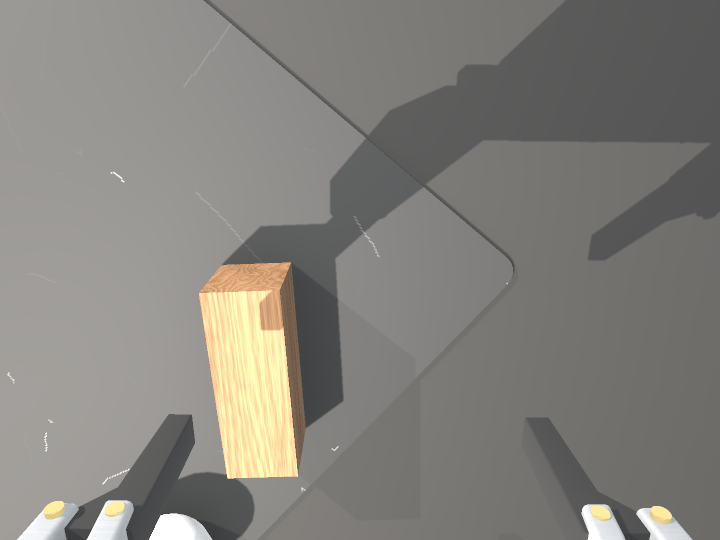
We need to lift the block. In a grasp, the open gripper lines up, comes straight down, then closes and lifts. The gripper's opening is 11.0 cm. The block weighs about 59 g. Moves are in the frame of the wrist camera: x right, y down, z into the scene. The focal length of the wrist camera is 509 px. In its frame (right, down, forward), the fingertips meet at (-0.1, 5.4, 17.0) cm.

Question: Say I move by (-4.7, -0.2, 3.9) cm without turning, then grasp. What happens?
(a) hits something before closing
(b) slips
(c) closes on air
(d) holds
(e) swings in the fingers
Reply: c

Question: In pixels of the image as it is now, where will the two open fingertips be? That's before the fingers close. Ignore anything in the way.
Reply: (109, 393) and (377, 395)
